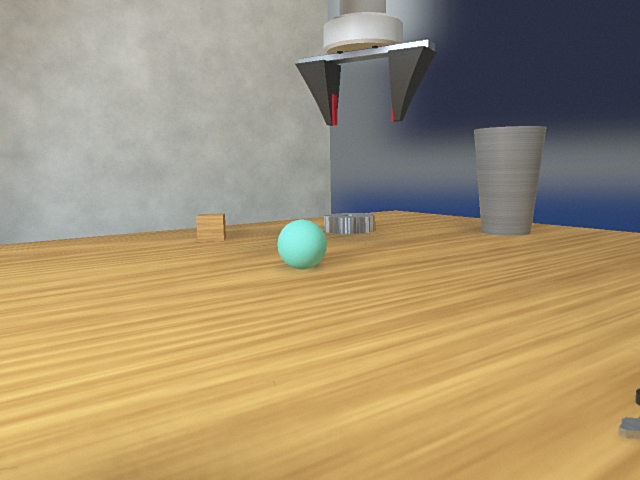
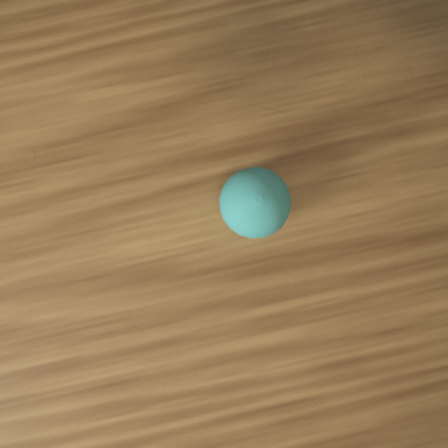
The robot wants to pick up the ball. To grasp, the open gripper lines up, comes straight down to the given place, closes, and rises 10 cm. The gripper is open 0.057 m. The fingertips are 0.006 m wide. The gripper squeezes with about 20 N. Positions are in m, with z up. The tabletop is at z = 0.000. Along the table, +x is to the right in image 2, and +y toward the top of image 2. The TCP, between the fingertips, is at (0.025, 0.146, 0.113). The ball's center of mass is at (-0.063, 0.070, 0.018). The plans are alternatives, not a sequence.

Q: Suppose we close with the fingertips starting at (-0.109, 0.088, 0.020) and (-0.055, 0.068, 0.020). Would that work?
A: No

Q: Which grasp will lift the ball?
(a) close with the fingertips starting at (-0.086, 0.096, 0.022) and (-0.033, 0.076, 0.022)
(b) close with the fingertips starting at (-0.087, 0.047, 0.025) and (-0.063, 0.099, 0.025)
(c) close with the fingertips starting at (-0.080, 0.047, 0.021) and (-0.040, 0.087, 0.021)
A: (c)

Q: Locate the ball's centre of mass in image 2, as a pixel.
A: (255, 202)
